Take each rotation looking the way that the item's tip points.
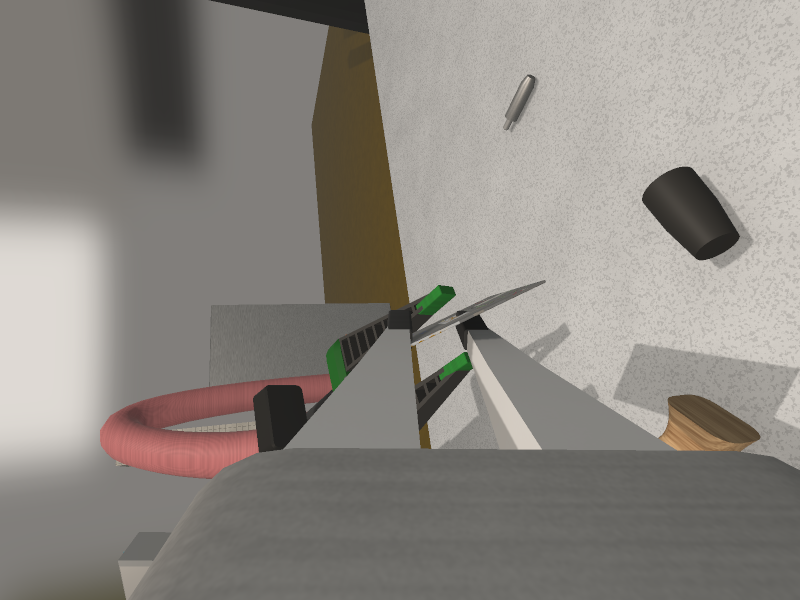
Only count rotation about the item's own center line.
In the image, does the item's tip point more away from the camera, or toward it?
away
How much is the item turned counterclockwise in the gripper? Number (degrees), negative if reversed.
26
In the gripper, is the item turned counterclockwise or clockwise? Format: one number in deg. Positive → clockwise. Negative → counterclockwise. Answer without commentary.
-26
